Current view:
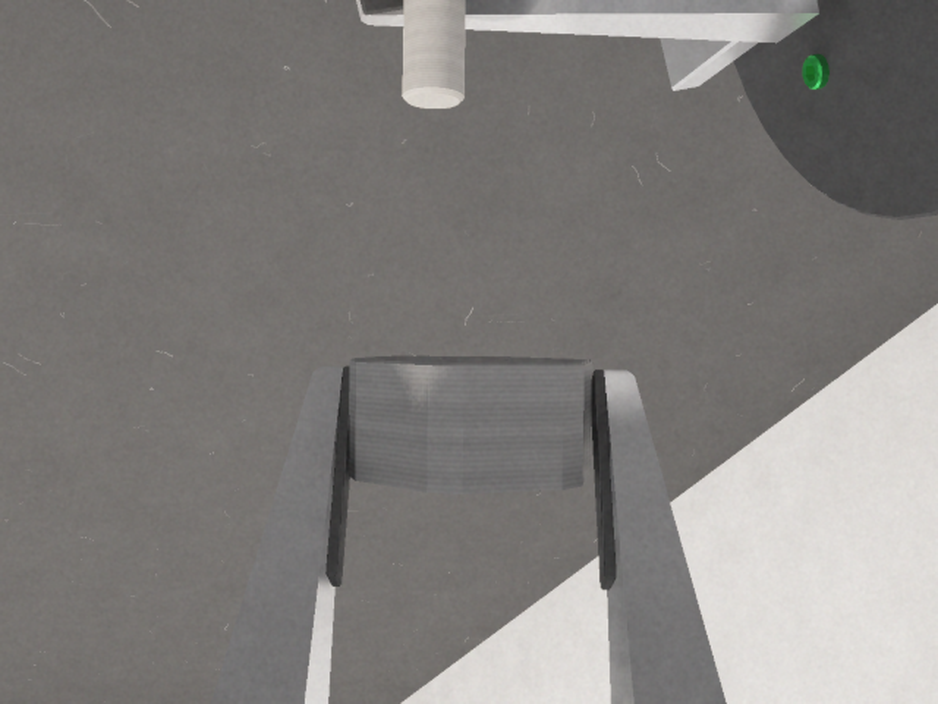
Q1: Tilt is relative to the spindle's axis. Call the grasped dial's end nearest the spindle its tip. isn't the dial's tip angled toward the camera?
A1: yes

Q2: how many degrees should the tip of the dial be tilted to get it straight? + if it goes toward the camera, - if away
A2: -4°

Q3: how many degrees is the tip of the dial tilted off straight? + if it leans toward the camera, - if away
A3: +4°

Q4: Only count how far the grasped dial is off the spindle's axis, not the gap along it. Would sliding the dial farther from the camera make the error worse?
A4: No

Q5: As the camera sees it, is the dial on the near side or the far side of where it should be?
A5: the near side

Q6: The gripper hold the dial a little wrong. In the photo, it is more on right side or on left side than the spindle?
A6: Right side
